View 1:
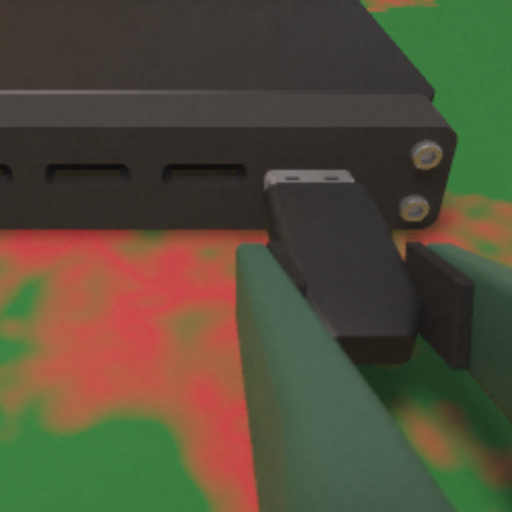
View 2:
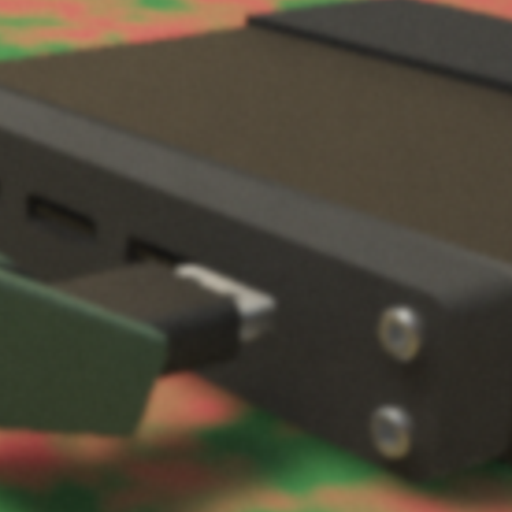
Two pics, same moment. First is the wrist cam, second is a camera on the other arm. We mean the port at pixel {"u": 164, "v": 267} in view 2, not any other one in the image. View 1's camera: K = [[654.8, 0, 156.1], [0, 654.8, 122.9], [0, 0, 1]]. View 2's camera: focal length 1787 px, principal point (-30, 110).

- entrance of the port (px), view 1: (204, 175)
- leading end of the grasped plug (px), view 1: (307, 180)
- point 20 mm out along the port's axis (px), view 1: (212, 243)
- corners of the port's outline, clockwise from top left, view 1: (162, 163), (247, 163), (246, 186), (162, 186)
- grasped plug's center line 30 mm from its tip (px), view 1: (350, 301)
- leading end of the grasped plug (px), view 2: (230, 299)
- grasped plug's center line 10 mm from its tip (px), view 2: (168, 315)
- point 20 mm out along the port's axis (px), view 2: (43, 296)
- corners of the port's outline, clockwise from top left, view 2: (126, 232), (207, 267), (205, 303), (124, 267)
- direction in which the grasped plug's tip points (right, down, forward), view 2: [0.81, -0.13, 0.57]
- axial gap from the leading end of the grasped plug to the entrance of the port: 5.4 mm
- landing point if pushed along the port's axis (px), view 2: (262, 290)
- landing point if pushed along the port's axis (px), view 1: (301, 163)
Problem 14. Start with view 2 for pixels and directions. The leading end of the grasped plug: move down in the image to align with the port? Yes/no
no
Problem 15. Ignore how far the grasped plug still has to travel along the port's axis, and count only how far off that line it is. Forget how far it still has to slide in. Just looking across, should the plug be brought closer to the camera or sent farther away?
farther away
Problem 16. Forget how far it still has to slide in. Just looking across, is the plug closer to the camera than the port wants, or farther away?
closer
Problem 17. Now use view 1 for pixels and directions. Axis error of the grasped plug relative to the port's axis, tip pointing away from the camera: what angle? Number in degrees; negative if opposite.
0
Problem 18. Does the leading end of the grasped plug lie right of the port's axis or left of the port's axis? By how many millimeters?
right, 17.9 mm
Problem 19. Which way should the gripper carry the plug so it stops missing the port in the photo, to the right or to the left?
It should carry it to the left.
